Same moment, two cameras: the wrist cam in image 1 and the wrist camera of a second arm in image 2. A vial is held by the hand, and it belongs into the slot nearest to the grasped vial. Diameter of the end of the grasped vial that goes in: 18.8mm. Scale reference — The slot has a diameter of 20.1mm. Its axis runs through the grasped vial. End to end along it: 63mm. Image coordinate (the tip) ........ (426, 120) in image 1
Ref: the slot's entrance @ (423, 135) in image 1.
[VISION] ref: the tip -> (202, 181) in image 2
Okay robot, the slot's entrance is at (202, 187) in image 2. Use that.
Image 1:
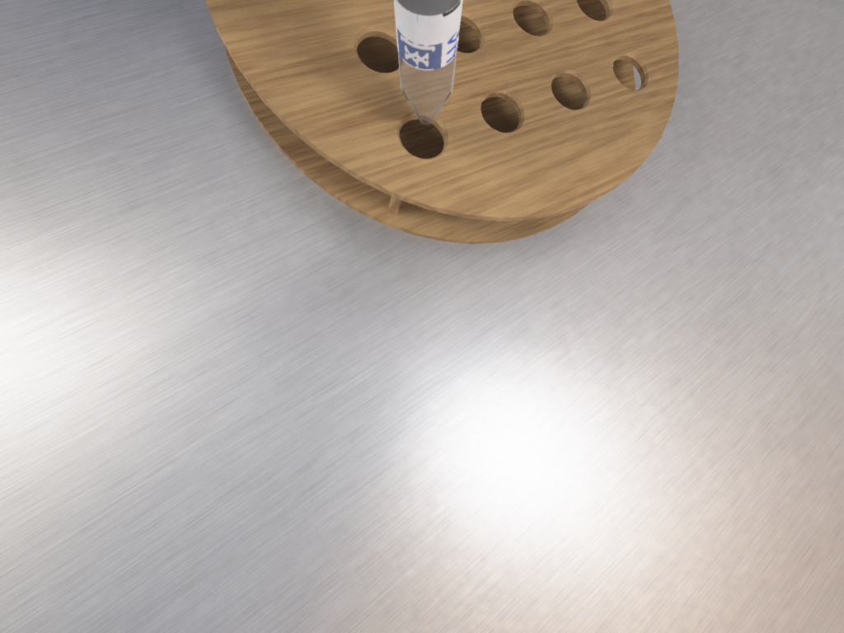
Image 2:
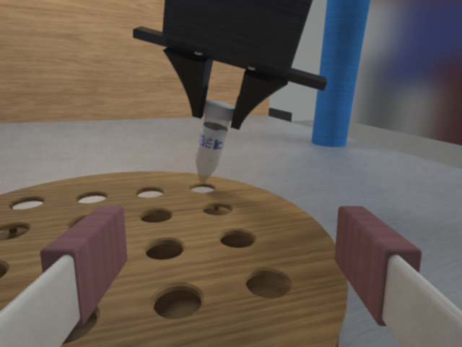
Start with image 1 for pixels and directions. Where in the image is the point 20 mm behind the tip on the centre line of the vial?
(426, 76)

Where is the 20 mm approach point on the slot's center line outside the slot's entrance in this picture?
(435, 97)

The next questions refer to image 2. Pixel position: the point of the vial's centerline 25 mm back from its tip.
(209, 152)

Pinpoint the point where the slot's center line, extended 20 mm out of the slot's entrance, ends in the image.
(202, 163)

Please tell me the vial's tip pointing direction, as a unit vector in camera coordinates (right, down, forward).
[-0.25, 0.90, 0.35]

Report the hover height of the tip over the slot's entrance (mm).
5.9

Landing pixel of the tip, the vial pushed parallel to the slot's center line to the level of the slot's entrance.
(202, 188)

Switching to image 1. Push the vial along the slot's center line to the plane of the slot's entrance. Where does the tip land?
(422, 130)

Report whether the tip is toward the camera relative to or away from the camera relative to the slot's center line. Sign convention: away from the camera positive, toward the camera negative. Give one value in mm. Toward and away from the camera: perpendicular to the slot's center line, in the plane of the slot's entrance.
2.0

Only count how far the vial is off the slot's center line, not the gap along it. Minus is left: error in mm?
-0.7 mm

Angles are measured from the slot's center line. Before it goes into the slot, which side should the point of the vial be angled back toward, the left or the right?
It should be angled back toward the left.

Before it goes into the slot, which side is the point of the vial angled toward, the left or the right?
It's angled toward the right.

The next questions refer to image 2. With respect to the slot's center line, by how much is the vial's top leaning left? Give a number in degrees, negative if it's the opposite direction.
-12.2

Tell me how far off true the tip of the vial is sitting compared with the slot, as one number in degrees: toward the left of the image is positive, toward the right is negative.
12.2°
